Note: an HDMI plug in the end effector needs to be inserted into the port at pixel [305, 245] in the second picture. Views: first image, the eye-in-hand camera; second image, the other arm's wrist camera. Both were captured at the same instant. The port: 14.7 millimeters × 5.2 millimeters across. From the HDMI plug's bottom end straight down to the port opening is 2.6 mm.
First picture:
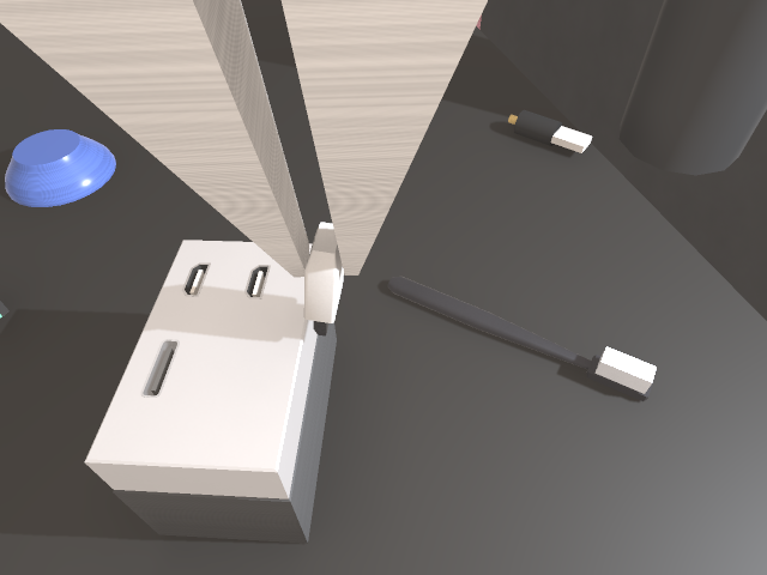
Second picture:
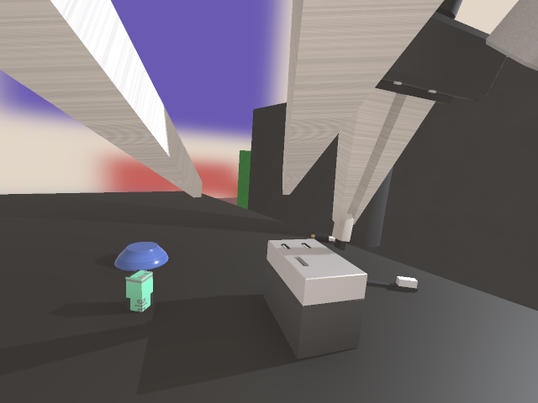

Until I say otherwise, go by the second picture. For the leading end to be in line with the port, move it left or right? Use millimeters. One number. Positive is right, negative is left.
-31.7
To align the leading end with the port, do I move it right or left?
left
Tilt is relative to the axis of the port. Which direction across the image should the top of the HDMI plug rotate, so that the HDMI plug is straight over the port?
Left
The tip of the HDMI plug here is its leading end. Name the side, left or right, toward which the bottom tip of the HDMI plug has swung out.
left
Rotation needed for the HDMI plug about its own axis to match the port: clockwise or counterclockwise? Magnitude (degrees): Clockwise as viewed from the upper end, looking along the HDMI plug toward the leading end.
3° counterclockwise
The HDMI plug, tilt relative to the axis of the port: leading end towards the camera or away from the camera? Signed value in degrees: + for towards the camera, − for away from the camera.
6
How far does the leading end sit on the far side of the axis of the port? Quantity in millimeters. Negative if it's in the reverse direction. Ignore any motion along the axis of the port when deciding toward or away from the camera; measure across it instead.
-1.4
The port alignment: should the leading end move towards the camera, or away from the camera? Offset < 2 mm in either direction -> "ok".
ok
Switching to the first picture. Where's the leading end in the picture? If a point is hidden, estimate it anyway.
[323, 319]
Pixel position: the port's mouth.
[257, 281]
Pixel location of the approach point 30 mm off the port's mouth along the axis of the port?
[238, 217]
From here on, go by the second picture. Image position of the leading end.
[338, 248]
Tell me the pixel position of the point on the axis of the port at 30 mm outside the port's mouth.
[308, 216]
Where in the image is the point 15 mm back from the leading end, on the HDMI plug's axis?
[341, 233]
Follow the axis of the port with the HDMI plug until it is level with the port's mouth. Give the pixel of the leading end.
[338, 250]
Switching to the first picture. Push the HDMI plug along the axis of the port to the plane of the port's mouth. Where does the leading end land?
[323, 323]
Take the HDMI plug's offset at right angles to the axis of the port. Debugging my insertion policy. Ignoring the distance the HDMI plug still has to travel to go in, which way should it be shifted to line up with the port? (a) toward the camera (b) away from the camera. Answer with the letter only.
b
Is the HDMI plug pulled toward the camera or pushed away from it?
pulled
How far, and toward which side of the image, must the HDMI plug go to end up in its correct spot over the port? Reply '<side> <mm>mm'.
left 18.7mm
